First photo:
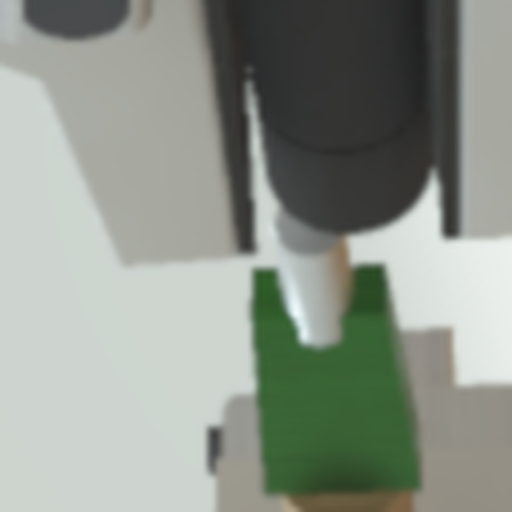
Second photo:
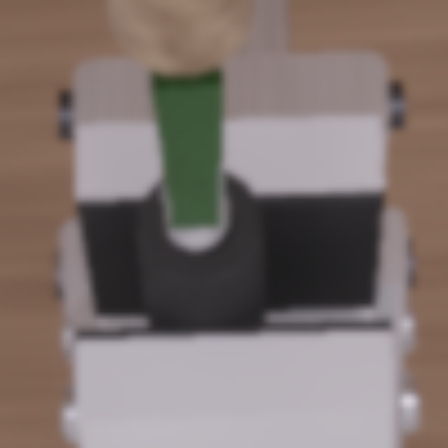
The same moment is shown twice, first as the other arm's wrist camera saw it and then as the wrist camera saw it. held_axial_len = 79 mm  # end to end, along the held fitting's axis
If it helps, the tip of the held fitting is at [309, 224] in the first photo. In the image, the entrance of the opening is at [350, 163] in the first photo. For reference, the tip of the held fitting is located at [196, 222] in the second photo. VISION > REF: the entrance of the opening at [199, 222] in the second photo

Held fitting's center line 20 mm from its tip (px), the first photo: [330, 376]
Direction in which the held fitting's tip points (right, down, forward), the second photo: [-0.03, 0.51, 0.86]
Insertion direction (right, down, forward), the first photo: [0.00, -0.51, -0.86]
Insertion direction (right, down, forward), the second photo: [-0.03, 0.51, 0.86]
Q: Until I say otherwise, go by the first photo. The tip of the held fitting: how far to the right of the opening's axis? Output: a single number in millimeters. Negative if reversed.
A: -2.7
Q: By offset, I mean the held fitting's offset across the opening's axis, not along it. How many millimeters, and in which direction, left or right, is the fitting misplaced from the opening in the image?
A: 2.7 mm, left
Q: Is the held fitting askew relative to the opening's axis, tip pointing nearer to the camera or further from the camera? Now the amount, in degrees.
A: 0°
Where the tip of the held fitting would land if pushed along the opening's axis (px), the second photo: [198, 256]
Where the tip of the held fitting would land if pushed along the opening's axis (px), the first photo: [301, 169]
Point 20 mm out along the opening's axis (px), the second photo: [192, 106]
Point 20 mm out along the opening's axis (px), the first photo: [368, 325]
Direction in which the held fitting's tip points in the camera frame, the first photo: [0.00, -0.51, -0.86]
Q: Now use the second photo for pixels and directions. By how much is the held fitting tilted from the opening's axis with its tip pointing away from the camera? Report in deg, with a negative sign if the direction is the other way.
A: 0
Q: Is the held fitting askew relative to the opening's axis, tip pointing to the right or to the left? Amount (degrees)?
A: 0°
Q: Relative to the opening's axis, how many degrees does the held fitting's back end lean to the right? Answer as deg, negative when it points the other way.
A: 0
